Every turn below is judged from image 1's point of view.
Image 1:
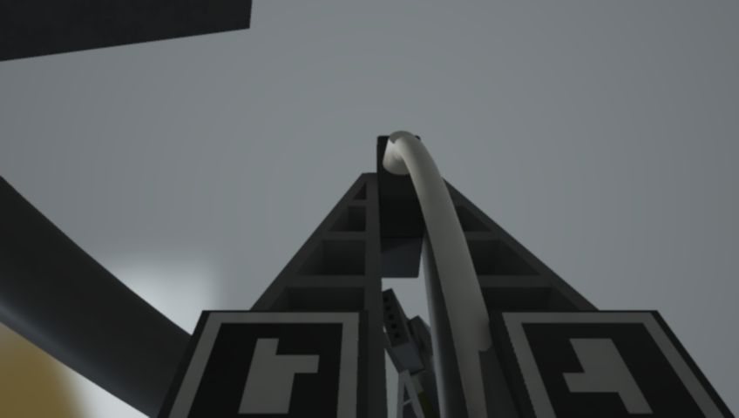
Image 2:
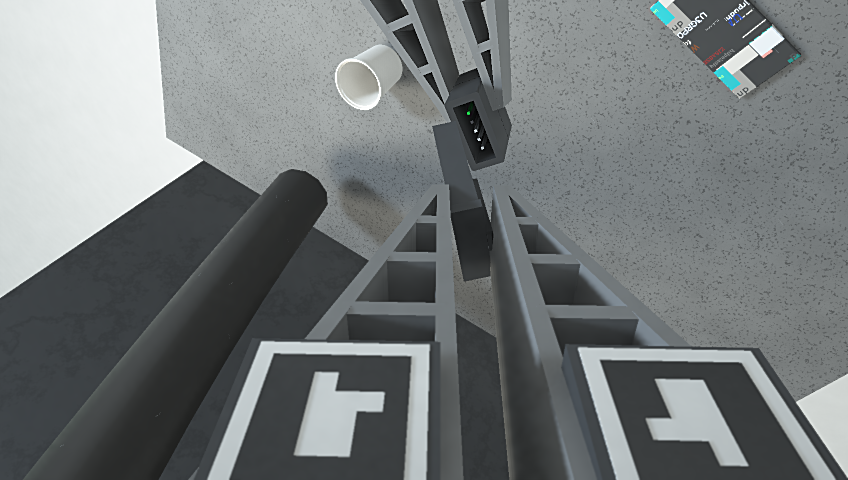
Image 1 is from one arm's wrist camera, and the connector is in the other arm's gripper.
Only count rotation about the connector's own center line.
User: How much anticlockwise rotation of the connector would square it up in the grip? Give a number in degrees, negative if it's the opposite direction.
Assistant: 11
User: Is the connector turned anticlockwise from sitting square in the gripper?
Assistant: No
